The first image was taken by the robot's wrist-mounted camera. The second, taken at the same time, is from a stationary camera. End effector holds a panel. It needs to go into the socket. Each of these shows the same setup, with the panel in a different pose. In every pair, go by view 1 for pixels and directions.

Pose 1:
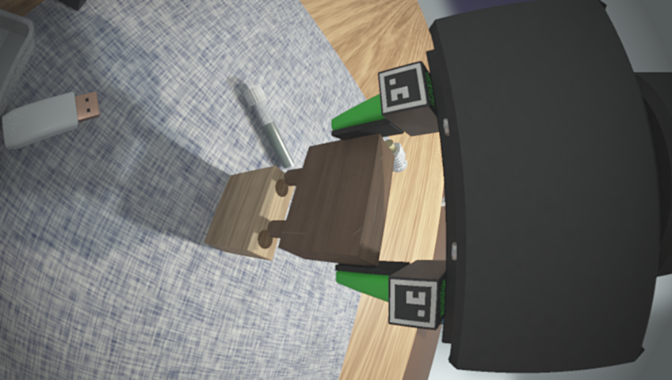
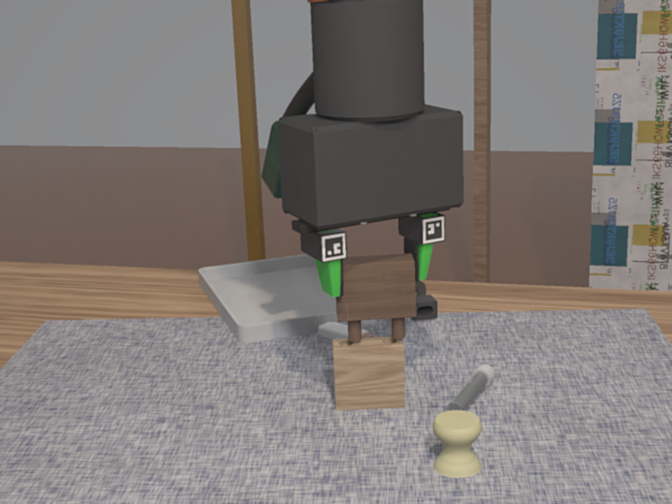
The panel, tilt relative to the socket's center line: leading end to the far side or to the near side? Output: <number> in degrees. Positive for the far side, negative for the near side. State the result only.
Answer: 0.3
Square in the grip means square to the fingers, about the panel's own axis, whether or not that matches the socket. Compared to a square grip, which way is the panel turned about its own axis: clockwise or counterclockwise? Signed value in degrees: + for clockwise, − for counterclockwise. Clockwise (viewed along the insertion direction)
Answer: 24.2
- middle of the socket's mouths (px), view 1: [273, 212]

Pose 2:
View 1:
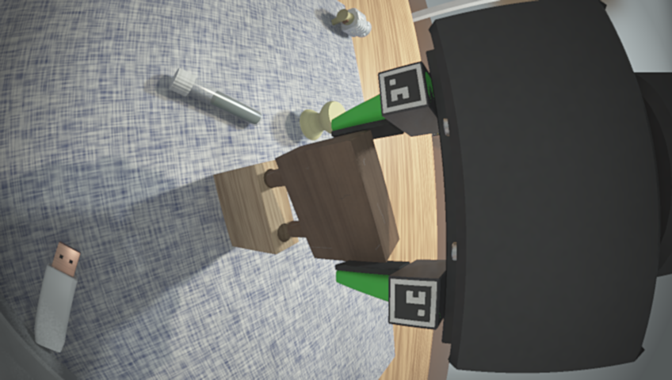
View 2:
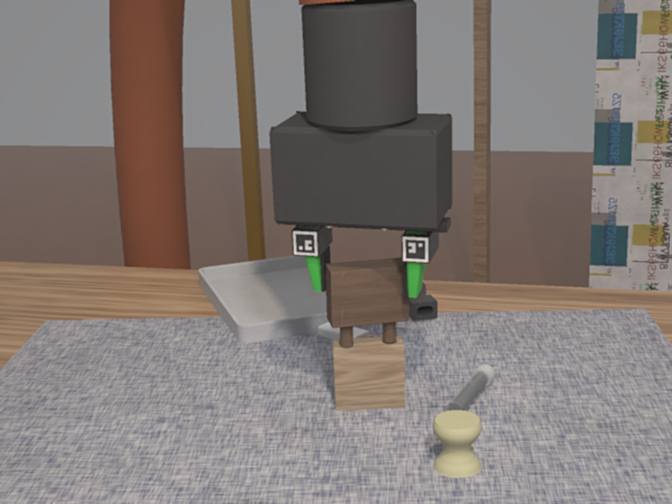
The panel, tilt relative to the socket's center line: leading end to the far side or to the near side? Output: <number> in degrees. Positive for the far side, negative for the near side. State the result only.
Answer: -1.3
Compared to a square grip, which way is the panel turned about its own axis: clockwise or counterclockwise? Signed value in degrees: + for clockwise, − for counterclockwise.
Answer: -27.7
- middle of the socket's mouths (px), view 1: [277, 206]

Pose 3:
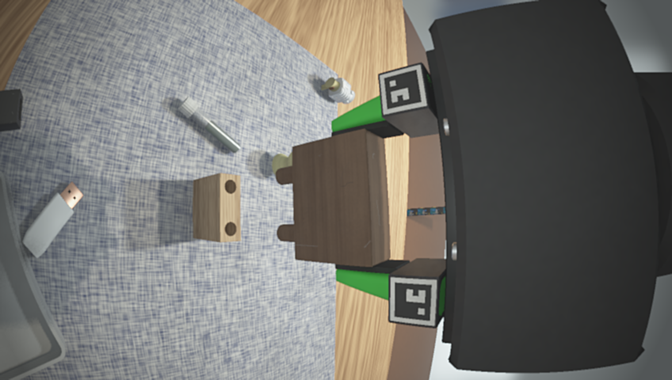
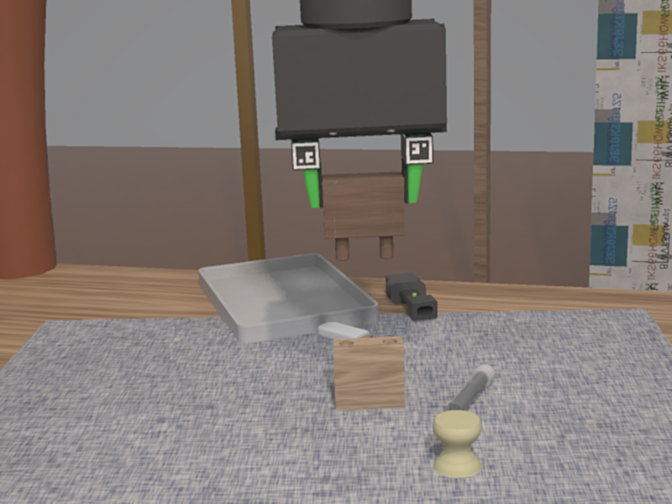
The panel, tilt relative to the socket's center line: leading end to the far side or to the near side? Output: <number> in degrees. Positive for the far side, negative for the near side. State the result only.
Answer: 0.0
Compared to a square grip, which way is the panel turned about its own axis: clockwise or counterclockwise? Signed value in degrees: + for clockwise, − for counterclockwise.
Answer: 0.0
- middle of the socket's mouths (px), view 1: [230, 207]

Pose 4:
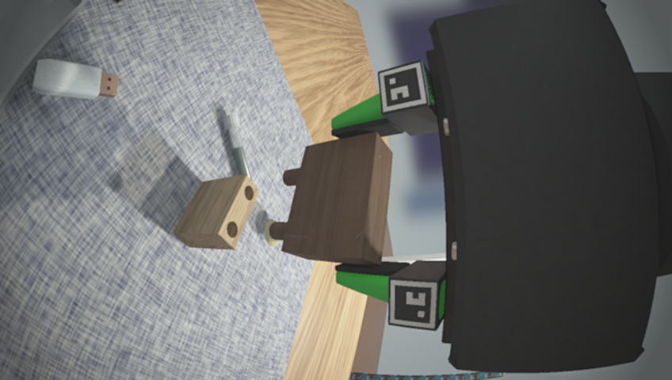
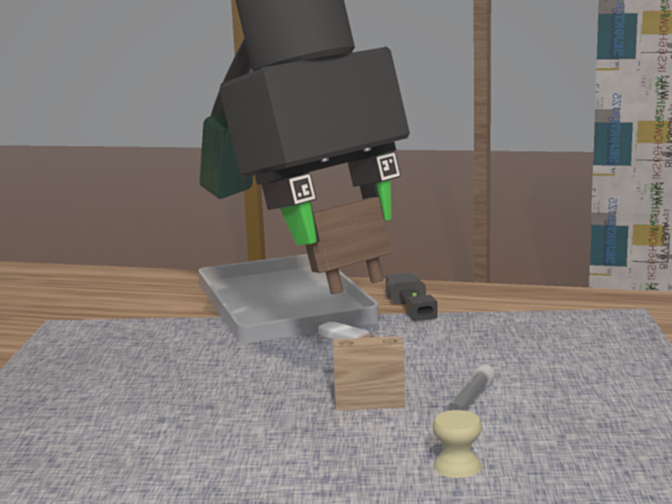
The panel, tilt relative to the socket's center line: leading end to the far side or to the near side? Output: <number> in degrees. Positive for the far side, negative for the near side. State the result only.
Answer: 15.2
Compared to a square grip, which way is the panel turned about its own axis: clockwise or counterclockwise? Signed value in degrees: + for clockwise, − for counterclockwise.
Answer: 19.9
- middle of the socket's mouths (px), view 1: [241, 210]
